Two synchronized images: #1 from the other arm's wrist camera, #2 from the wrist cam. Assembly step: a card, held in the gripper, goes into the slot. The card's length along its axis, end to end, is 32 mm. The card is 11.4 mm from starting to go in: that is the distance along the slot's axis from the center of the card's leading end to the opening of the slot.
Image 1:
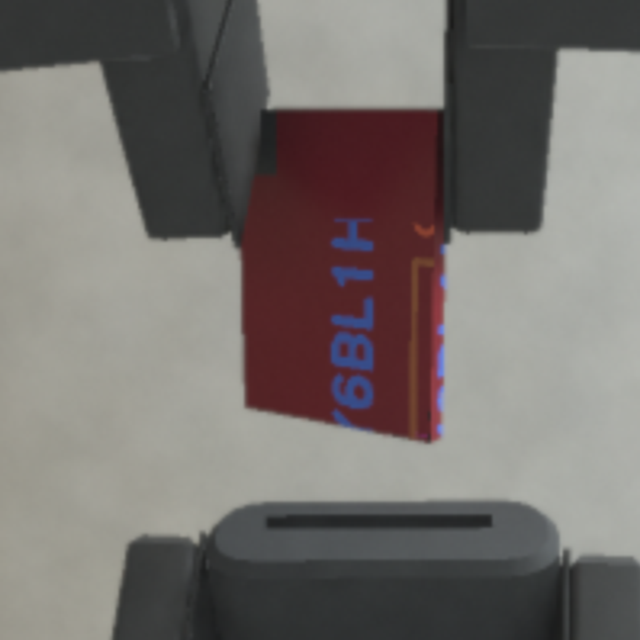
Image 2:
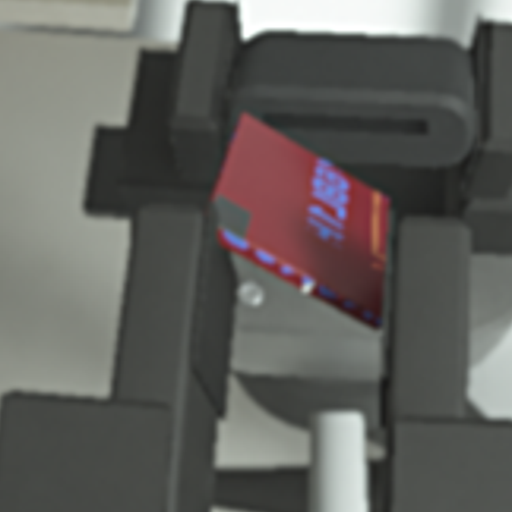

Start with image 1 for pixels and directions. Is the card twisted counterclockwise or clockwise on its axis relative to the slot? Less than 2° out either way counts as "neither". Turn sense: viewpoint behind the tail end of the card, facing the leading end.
Clockwise

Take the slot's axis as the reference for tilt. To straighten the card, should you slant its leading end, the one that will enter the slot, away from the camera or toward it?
away

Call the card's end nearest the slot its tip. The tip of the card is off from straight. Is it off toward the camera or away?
toward

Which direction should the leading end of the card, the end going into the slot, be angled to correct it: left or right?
right

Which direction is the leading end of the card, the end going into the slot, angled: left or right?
left

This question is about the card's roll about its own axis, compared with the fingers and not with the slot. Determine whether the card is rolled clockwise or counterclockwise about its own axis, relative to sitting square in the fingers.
Clockwise

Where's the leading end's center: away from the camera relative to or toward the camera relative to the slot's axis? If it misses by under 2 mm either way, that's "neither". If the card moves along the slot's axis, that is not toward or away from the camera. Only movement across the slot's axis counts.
neither
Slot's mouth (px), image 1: [377, 521]
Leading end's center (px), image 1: [338, 423]
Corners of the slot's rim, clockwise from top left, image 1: [265, 515], [492, 513], [492, 528], [262, 529]
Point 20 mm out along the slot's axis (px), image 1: [369, 351]
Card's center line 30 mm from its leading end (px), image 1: [338, 127]
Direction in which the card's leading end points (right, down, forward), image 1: [-0.04, 0.94, 0.35]
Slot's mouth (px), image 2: [345, 123]
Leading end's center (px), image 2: [313, 162]
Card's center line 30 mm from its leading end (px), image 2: [295, 269]
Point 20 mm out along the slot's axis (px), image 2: [334, 209]
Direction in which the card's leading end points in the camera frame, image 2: [-0.08, -0.43, 0.90]
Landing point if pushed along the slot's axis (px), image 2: [320, 116]
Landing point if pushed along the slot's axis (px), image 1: [344, 515]
